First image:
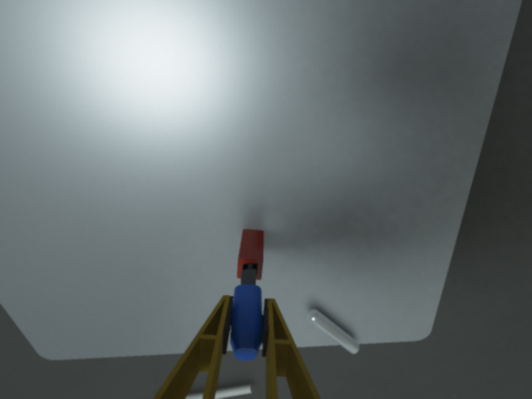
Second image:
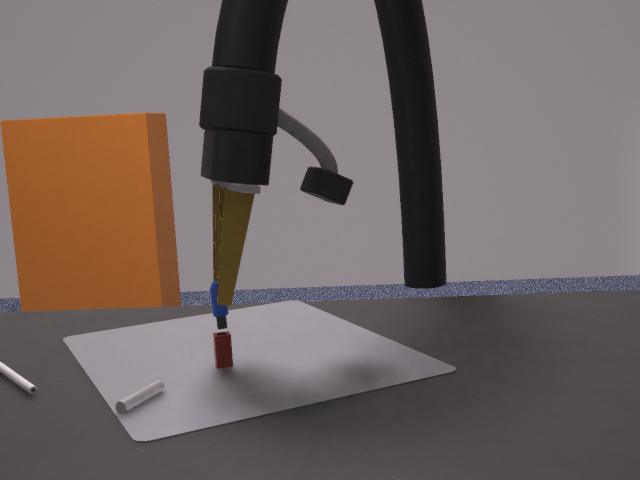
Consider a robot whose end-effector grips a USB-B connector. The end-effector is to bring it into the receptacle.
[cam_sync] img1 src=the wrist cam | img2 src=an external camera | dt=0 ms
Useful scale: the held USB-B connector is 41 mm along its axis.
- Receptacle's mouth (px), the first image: (249, 269)
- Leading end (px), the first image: (248, 274)
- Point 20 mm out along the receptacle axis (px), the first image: (247, 298)
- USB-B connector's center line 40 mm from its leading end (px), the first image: (246, 352)
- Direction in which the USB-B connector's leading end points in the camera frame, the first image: [-0.04, -0.48, 0.87]
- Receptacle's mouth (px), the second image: (221, 333)
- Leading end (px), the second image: (222, 327)
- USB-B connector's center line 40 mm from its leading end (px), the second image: (216, 283)
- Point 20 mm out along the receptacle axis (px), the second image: (220, 311)
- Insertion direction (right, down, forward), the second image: [0.05, 0.99, 0.15]
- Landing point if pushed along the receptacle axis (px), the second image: (222, 333)
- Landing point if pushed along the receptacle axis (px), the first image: (248, 267)
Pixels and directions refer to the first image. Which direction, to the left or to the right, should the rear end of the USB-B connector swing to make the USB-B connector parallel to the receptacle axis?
Left
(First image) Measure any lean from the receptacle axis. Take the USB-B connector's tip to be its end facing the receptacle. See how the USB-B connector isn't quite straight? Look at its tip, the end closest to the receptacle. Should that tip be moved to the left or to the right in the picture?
Right
